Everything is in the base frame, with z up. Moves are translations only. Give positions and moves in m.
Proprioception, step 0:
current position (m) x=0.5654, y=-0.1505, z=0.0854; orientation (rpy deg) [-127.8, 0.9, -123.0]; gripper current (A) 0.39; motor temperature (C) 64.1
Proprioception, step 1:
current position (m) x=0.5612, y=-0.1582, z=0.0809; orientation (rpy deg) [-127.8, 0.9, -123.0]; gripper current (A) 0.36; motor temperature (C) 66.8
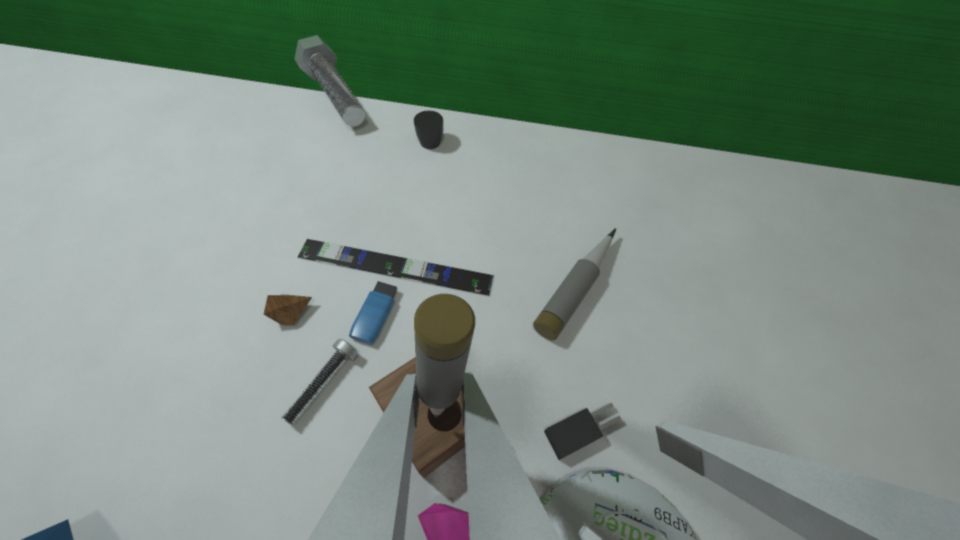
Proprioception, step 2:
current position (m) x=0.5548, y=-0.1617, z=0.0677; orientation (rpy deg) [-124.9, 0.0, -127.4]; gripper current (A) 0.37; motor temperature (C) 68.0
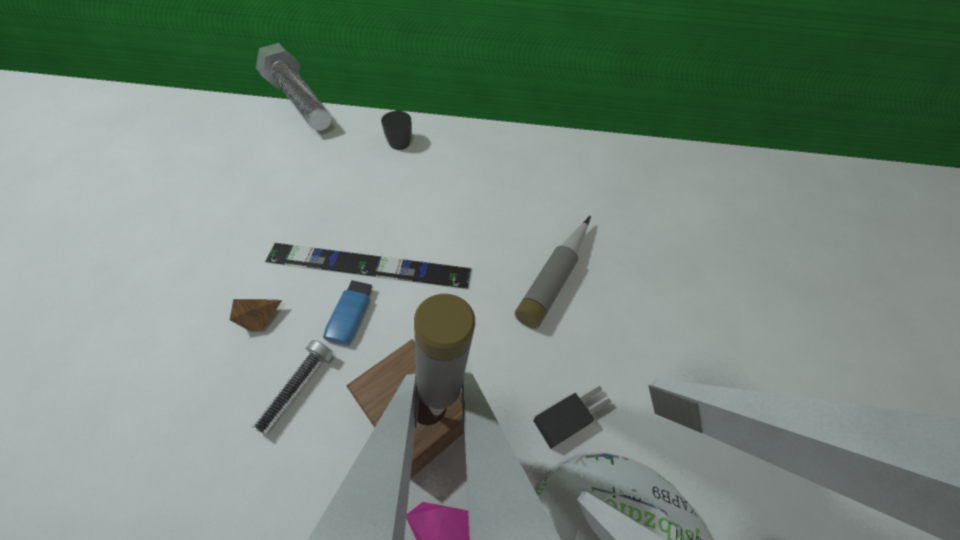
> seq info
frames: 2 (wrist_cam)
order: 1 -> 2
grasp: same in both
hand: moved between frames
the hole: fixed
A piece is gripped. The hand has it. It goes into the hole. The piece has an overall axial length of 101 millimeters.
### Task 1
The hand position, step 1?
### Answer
x=0.5612, y=-0.1582, z=0.0809
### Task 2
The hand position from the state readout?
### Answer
x=0.5548, y=-0.1617, z=0.0677
